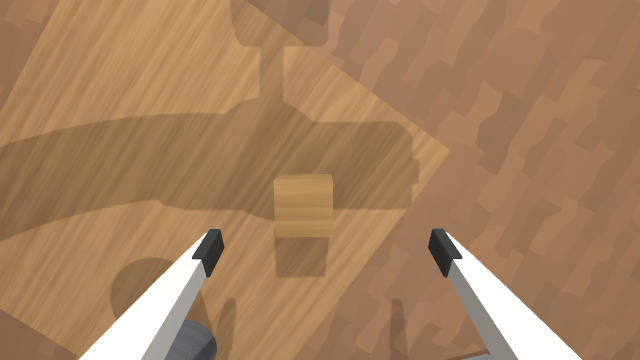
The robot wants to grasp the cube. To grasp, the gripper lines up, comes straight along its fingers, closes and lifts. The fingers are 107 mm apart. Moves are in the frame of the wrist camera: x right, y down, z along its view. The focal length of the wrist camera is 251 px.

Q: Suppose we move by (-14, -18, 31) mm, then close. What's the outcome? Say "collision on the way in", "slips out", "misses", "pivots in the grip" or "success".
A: success
